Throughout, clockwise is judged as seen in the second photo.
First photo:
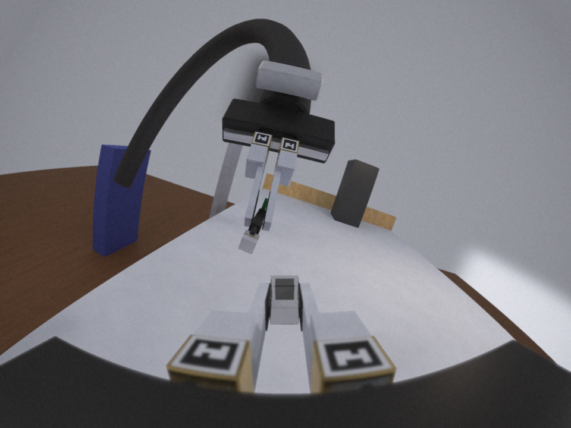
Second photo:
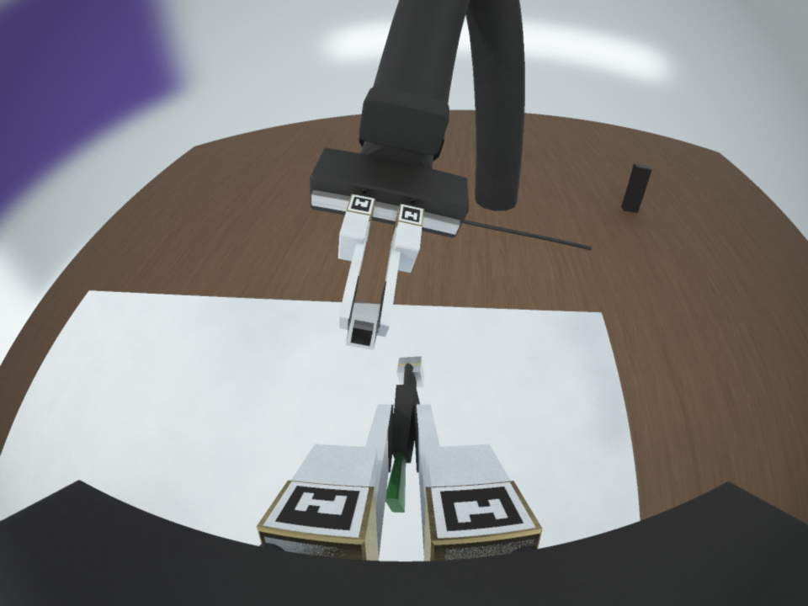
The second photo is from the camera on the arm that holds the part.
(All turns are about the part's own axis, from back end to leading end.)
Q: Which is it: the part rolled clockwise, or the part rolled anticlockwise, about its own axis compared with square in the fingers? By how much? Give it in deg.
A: anticlockwise, 10°
